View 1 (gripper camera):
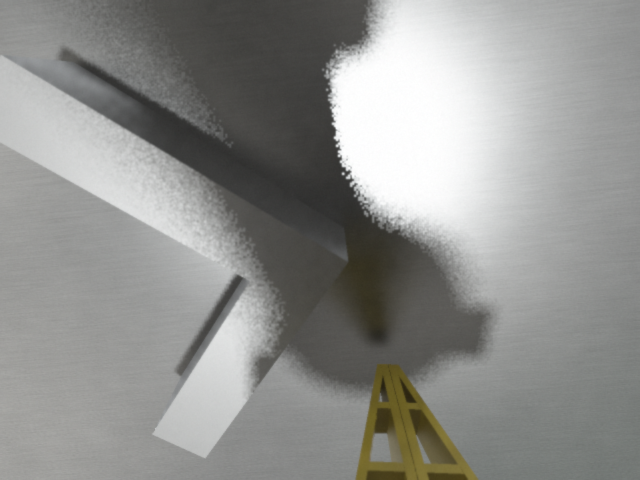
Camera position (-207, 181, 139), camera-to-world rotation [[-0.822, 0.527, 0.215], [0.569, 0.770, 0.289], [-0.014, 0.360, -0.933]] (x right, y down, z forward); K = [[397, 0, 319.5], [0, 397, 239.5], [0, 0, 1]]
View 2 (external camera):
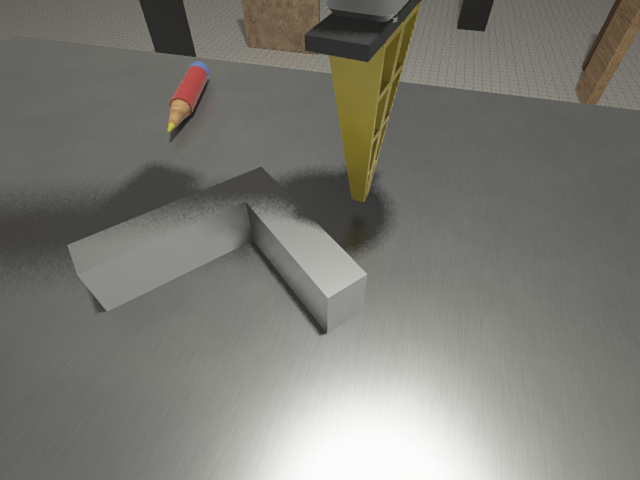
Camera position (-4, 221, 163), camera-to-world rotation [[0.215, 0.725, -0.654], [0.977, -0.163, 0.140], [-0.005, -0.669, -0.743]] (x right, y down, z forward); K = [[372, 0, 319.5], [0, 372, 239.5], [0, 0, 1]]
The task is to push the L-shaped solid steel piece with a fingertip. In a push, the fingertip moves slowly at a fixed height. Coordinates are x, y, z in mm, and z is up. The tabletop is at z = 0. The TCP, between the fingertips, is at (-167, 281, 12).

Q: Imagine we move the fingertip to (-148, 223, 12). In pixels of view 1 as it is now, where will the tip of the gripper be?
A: (257, 287)

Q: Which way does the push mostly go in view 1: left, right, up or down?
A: left

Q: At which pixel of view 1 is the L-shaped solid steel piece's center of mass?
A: (210, 261)

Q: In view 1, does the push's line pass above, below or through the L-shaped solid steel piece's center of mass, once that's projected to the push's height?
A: Through it

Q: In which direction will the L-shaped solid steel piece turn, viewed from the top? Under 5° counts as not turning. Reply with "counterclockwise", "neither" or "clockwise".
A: neither
